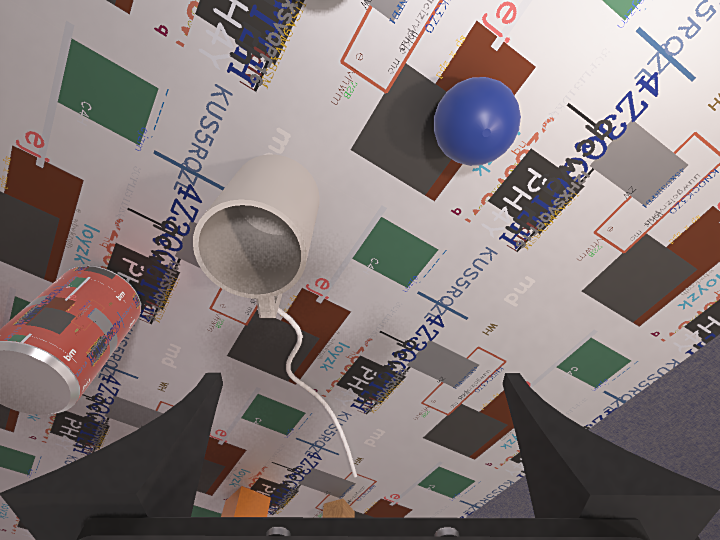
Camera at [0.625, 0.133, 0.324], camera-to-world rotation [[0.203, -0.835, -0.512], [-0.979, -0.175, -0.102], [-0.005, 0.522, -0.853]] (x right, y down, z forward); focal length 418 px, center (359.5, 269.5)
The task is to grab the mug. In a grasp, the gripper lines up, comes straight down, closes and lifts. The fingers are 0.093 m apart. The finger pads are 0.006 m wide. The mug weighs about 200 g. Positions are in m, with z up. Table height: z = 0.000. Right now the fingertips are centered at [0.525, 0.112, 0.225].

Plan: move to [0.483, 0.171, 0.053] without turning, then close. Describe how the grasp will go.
It's held firmly, and lifts cleanly.

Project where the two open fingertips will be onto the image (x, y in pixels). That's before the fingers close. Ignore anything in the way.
[205, 228] and [334, 228]

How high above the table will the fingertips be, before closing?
0.053 m

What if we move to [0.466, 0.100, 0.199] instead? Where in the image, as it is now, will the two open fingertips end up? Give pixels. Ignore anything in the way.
[260, 428] and [464, 429]

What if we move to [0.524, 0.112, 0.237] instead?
[210, 407] and [515, 408]
